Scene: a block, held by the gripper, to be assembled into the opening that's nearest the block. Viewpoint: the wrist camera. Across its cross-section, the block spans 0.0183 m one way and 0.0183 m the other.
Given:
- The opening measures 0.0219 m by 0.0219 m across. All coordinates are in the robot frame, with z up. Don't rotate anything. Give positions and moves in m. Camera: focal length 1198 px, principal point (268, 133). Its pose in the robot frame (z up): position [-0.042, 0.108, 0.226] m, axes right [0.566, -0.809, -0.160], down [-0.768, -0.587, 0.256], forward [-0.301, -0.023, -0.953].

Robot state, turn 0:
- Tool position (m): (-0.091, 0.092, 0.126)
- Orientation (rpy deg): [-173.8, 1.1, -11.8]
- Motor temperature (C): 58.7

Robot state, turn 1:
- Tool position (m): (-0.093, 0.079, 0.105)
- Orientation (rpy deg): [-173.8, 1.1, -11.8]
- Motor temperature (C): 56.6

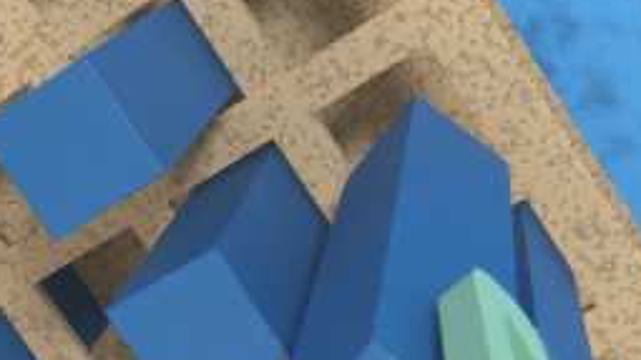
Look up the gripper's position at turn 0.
(-0.091, 0.092, 0.126)
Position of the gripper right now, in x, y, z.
(-0.093, 0.079, 0.105)
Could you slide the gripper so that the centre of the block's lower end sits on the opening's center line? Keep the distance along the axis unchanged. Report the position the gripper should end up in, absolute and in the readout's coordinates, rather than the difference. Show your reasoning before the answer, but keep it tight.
Now at (-0.093, 0.079, 0.105)
Move by (0.002, 0.006, 0.000)
x: -0.093 + 0.002 = -0.091
y: 0.079 + 0.006 = 0.085
z: 0.105 + 0.000 = 0.105
So: (-0.091, 0.085, 0.105)
